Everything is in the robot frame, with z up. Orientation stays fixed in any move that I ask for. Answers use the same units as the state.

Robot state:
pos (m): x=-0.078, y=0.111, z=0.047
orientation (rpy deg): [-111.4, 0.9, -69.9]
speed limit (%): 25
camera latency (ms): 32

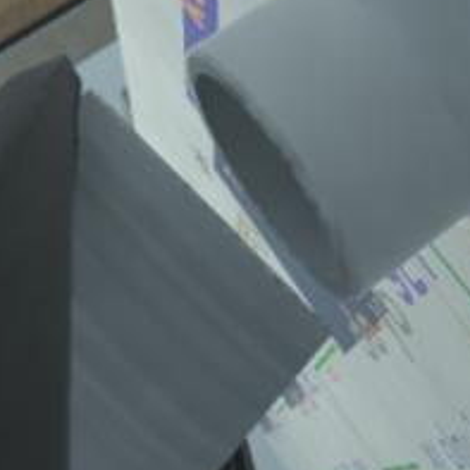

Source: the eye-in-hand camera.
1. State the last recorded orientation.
[-111.4, 0.9, -69.9]

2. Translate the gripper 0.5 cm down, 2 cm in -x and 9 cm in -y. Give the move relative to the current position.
x=-0.020, y=-0.090, z=-0.005
